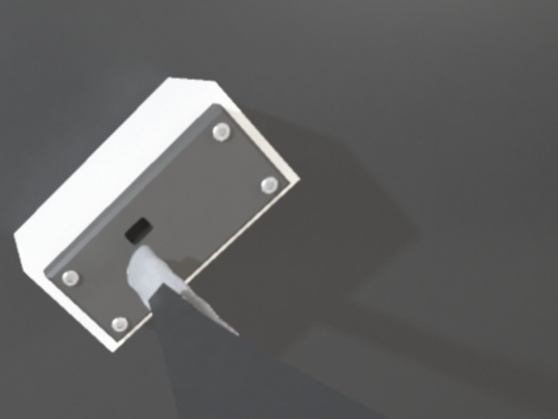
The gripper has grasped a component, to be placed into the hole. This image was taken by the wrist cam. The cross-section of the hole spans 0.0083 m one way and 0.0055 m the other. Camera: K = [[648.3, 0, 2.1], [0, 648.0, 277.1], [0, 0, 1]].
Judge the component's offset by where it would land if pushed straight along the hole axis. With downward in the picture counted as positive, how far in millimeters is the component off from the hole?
+7.5 mm
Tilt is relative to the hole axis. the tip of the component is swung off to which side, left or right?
left
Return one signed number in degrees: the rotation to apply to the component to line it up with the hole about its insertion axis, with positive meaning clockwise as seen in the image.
31
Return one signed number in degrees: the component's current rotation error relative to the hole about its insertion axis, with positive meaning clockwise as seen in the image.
-31
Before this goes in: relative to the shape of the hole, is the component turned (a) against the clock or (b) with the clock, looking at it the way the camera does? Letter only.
a
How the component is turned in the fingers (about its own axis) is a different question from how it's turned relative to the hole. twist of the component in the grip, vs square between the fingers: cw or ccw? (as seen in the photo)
ccw
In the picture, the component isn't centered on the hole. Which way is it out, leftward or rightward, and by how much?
Leftward, 2.3 mm
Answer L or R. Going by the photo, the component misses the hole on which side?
L
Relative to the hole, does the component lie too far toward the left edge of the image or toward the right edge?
It lies too far toward the left edge.
